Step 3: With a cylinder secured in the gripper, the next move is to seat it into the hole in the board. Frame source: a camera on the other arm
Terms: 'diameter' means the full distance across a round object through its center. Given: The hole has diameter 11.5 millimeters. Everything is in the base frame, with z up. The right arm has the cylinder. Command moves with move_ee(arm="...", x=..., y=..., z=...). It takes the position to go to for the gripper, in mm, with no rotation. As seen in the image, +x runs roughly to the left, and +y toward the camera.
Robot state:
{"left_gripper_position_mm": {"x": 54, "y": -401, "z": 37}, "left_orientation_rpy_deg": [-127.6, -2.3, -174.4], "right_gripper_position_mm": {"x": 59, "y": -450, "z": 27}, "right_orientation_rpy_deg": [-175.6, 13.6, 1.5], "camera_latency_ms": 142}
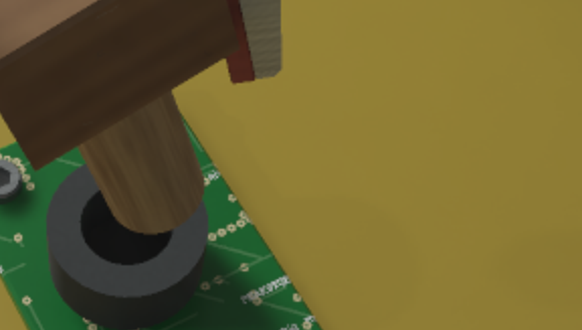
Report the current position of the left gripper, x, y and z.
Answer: {"x": 54, "y": -401, "z": 37}

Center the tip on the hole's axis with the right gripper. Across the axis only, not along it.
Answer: move_ee(arm="right", x=62, y=-452, z=27)

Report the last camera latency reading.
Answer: 142 ms

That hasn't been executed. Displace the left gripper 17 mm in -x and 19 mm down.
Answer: move_ee(arm="left", x=37, y=-401, z=18)
